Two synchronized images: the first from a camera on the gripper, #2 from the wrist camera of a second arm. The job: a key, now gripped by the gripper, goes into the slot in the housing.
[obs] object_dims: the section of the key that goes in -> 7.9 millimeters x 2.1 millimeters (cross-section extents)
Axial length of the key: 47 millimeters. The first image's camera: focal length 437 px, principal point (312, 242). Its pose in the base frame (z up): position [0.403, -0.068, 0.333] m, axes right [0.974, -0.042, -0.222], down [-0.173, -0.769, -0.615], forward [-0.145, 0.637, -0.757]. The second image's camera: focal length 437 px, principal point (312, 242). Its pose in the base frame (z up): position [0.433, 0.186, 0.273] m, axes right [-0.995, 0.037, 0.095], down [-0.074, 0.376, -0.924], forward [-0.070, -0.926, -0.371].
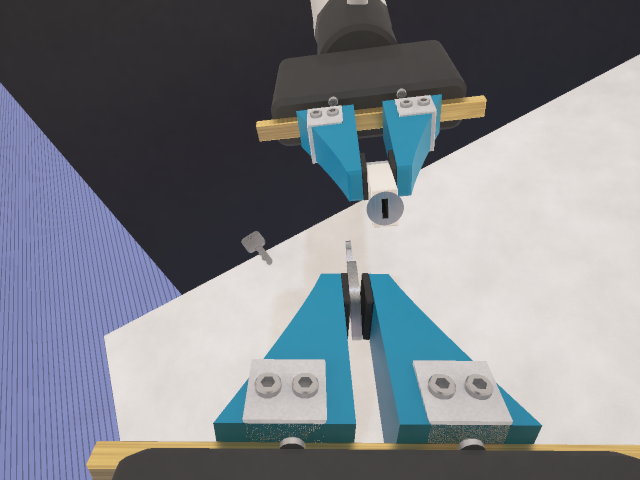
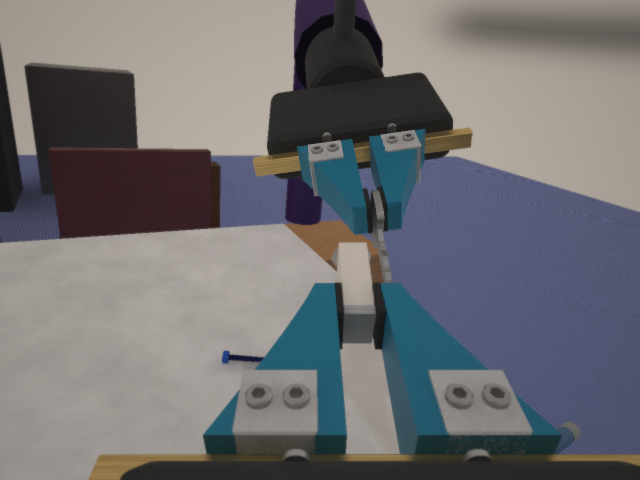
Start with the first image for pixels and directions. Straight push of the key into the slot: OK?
No. Move the key 15.8 mm to the right and 12.4 mm toward the viewer. Then push it straight in.
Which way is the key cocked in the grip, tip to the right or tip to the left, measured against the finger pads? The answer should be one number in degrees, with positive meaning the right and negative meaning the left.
+1.1
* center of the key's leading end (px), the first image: (348, 243)
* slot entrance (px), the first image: (385, 208)
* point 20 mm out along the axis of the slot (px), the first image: (391, 234)
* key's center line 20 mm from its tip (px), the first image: (351, 271)
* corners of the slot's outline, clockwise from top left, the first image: (381, 199), (387, 198), (388, 218), (382, 218)
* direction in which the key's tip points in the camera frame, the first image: [0.02, -0.49, 0.87]
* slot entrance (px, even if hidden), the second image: (351, 257)
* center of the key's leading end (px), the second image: (388, 282)
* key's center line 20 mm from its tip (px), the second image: (381, 245)
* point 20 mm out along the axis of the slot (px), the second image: (348, 221)
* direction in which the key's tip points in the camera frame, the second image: [0.02, 0.69, -0.73]
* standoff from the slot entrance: 0.2 mm
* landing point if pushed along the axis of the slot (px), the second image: (388, 282)
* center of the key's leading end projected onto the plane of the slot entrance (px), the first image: (348, 243)
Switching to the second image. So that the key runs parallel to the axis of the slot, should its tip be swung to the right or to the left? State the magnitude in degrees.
1.2° left
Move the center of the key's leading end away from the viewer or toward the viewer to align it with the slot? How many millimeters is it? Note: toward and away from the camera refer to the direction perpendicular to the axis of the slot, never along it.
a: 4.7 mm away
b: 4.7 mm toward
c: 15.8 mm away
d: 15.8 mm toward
d
